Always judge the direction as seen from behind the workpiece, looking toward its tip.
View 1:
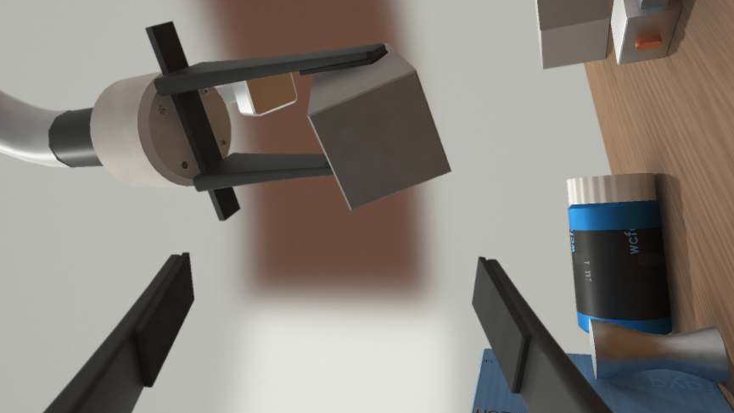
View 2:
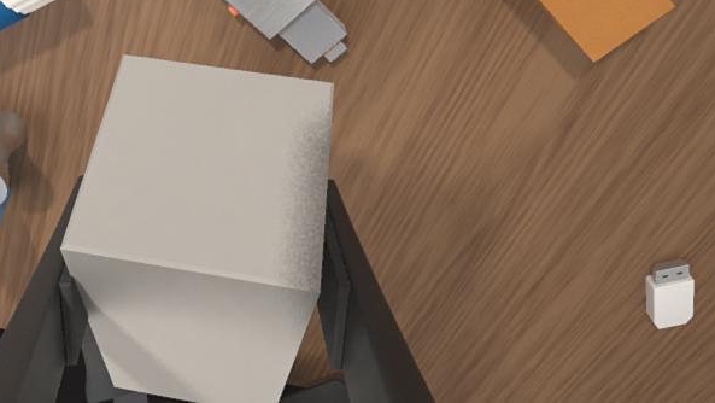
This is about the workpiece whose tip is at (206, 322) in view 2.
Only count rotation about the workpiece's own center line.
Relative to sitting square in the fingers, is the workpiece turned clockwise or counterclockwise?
clockwise
